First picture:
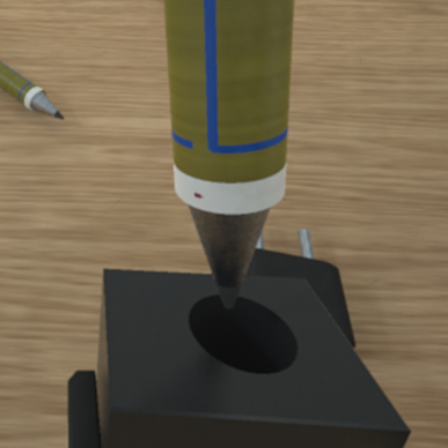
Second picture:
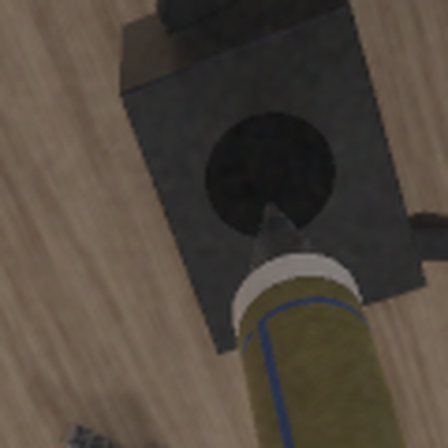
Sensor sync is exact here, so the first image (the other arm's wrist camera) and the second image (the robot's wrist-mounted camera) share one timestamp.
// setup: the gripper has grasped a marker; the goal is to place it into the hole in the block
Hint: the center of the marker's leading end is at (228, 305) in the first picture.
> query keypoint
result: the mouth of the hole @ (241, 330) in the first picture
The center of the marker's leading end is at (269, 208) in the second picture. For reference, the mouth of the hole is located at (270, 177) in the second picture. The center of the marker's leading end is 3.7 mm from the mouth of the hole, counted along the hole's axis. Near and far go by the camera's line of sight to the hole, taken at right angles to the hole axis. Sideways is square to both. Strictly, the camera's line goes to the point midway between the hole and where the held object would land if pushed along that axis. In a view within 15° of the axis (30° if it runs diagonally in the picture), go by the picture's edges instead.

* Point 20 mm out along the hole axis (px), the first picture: (267, 213)
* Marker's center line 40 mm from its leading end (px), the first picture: (226, 30)
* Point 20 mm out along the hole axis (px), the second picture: (284, 246)
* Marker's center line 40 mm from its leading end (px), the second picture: (326, 429)
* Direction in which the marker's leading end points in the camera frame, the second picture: [-0.05, -0.70, 0.71]
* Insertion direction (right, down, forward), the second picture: [0.02, -0.59, 0.81]
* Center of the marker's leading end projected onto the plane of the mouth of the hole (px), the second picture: (267, 196)
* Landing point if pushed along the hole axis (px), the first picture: (224, 324)
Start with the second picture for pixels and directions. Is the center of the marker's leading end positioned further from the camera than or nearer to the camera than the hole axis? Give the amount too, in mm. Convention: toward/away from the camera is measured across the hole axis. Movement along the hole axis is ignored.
Further, 2.2 mm
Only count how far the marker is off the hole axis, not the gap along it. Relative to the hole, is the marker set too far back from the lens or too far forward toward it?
Too far back from the lens, 2.2 mm.
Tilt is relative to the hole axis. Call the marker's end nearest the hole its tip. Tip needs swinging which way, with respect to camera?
Away from the camera.
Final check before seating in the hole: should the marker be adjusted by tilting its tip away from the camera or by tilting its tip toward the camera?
It should be adjusted by tilting its tip 9° away from the camera.
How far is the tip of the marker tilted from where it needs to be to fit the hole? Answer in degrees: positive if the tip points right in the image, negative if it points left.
-2°
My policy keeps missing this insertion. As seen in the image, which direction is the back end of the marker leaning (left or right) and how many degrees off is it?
Right, 2 degrees
